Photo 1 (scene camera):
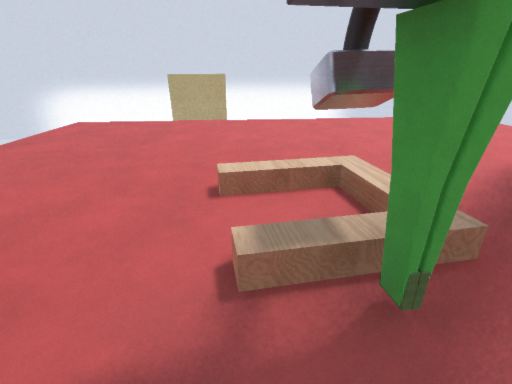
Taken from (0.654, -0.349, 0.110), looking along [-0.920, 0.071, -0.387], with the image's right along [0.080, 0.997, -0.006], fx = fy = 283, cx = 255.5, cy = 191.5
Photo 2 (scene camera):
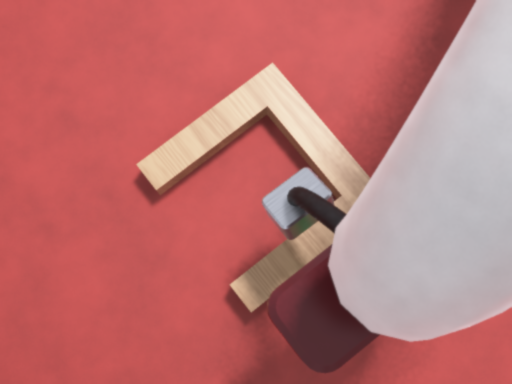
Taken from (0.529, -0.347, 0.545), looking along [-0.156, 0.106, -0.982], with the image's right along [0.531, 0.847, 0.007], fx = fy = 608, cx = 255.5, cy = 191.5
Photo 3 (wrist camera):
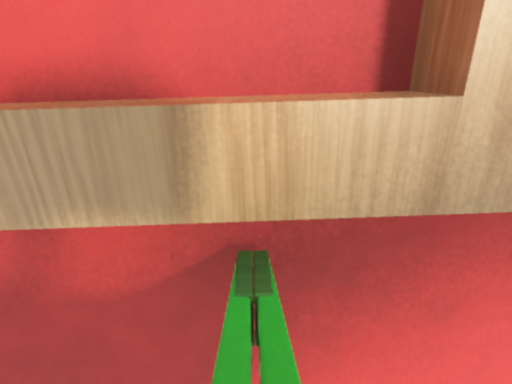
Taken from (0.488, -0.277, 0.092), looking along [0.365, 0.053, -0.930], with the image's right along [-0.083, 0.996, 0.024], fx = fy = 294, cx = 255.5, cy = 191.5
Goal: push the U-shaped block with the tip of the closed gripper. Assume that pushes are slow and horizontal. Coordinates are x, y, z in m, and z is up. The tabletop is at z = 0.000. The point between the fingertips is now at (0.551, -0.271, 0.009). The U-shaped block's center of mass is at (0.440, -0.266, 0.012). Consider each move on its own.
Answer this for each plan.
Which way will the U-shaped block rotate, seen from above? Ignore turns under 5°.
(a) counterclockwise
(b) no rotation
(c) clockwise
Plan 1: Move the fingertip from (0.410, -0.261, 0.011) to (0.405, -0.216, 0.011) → c
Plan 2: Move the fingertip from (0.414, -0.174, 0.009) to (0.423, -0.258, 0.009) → a
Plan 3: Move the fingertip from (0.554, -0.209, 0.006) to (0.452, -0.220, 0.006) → a
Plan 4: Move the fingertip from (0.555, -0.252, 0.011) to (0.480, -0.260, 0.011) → b
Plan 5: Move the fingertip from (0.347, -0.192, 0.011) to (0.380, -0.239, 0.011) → a
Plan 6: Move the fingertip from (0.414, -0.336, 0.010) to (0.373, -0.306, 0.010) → c
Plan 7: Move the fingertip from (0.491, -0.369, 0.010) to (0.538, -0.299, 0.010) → a
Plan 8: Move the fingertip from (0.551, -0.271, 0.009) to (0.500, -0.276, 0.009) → b
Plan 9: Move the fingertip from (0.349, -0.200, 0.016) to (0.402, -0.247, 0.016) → a
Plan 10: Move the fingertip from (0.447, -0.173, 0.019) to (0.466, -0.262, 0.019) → c
